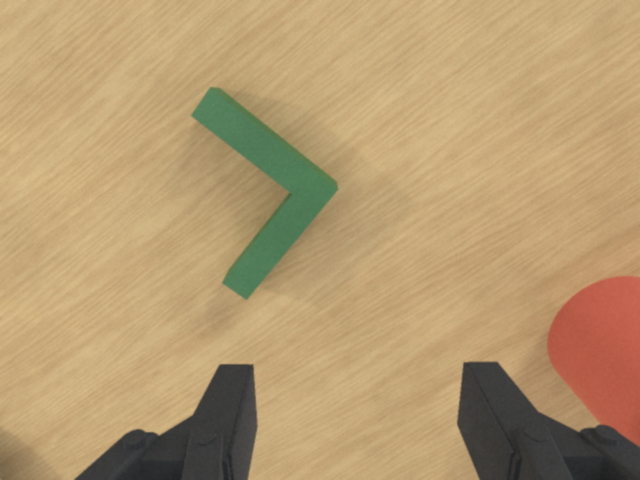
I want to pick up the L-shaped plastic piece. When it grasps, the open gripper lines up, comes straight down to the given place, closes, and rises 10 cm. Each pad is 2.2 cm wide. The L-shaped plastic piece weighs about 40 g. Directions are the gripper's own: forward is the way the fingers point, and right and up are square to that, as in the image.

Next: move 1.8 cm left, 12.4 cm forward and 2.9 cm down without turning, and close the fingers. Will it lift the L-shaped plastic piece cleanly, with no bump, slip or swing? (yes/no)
no

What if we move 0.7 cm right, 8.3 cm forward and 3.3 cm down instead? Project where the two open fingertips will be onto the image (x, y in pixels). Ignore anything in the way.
(297, 341) and (417, 340)

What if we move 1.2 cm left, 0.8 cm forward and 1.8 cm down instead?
(225, 428) and (410, 426)

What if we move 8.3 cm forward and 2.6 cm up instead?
(277, 226) and (409, 225)

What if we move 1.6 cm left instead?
(199, 396) and (403, 394)

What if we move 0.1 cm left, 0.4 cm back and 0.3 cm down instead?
(251, 412) and (460, 410)

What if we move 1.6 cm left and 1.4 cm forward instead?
(211, 368) and (396, 366)

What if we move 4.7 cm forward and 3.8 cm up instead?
(267, 225) and (430, 223)
